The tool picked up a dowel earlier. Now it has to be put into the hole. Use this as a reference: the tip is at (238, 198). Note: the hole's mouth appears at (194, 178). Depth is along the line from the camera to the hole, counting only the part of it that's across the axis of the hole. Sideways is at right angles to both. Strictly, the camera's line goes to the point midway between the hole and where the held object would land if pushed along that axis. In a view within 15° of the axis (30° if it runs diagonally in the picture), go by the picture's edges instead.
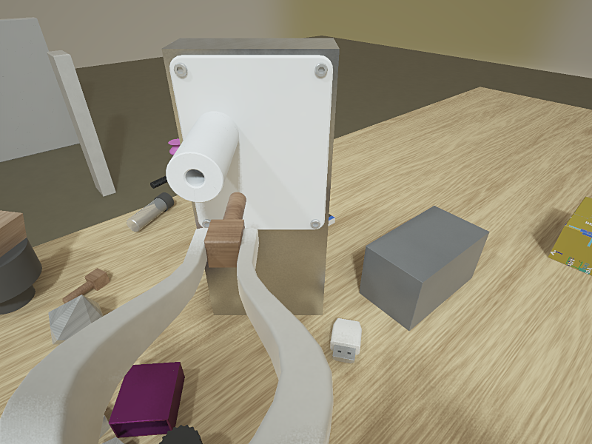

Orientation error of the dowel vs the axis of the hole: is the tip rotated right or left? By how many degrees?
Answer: 0.0°
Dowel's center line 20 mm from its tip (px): (230, 228)
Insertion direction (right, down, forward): [0.00, -0.57, 0.82]
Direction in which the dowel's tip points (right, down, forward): [0.00, -0.57, 0.82]
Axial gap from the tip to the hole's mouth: 7.0 mm
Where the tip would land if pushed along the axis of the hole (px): (240, 189)
